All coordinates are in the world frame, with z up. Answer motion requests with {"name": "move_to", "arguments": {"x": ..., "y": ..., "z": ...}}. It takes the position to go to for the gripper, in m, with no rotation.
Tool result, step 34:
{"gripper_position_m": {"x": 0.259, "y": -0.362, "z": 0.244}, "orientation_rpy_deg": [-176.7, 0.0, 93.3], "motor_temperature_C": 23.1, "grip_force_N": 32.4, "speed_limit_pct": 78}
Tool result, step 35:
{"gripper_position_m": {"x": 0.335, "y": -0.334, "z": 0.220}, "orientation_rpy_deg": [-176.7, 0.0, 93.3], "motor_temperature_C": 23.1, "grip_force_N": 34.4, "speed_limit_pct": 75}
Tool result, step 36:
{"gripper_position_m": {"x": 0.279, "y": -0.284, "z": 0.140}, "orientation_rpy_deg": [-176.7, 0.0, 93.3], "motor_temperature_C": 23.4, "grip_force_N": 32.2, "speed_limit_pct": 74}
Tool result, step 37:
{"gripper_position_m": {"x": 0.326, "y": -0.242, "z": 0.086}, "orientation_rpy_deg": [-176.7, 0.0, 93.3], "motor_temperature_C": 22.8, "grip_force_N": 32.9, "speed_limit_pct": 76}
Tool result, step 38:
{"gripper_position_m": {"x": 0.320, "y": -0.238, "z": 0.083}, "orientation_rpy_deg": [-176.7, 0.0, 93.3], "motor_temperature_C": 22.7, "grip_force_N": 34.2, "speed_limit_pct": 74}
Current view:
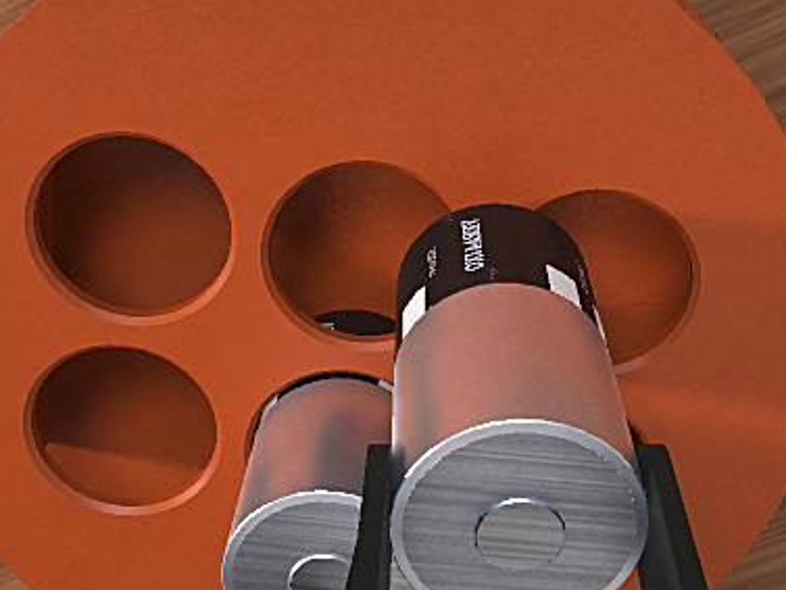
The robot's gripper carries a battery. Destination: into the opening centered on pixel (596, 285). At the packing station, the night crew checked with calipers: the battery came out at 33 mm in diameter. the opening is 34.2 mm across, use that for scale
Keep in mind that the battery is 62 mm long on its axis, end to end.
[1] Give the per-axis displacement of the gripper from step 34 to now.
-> {"x": 0.061, "y": 0.124, "z": -0.161}

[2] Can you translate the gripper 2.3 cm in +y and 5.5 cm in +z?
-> {"name": "move_to", "arguments": {"x": 0.320, "y": -0.215, "z": 0.138}}

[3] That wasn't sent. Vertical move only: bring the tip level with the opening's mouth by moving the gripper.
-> {"name": "move_to", "arguments": {"x": 0.320, "y": -0.238, "z": 0.080}}
